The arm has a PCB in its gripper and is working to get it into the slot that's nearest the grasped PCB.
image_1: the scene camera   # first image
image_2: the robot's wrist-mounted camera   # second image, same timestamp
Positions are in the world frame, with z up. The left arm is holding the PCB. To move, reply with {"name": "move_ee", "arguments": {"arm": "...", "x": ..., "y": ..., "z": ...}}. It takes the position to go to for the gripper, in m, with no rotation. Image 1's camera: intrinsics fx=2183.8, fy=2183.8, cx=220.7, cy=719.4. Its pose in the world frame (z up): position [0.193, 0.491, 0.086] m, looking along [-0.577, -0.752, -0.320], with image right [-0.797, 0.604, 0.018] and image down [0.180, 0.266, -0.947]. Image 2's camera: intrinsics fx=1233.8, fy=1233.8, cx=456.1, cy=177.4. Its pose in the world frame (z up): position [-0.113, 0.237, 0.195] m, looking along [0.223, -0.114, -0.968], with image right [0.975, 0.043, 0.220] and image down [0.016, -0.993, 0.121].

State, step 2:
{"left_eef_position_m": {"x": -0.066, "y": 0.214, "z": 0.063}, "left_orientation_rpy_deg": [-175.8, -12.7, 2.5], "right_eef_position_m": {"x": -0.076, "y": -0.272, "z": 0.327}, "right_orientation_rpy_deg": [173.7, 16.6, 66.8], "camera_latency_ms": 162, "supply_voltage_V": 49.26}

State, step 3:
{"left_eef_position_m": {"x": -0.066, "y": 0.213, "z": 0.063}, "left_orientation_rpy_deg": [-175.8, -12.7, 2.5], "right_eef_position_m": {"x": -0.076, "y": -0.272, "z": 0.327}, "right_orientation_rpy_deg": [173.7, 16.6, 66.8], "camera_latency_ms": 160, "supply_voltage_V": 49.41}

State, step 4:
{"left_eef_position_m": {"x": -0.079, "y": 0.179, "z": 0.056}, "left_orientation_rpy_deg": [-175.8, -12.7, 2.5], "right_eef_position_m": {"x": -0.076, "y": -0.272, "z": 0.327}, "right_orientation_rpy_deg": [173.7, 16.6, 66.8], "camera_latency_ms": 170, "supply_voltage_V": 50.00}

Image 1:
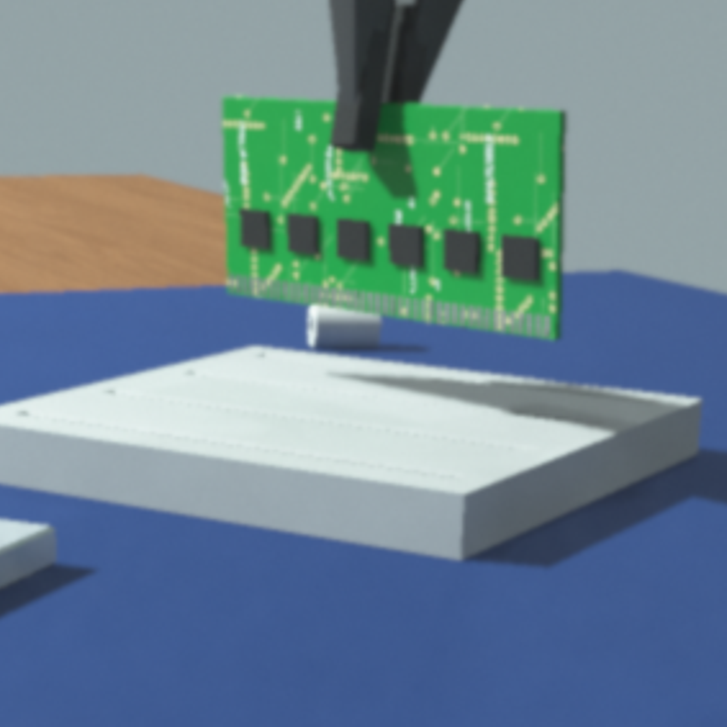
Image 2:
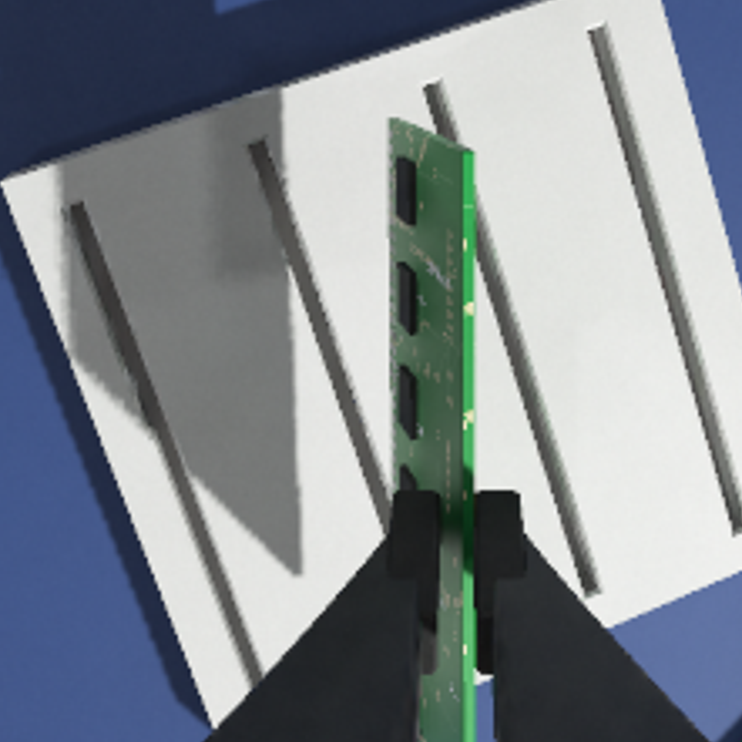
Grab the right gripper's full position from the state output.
{"x": -0.076, "y": -0.272, "z": 0.327}
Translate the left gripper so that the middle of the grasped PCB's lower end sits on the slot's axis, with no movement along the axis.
{"name": "move_ee", "arguments": {"arm": "left", "x": -0.083, "y": 0.176, "z": 0.056}}
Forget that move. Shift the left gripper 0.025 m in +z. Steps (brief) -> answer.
Now at {"x": -0.079, "y": 0.179, "z": 0.056}
Move by {"x": 0.000, "y": 0.000, "z": 0.025}
x: -0.079 + 0.000 = -0.079
y: 0.179 + 0.000 = 0.179
z: 0.056 + 0.025 = 0.081
=> {"name": "move_ee", "arguments": {"arm": "left", "x": -0.079, "y": 0.179, "z": 0.081}}
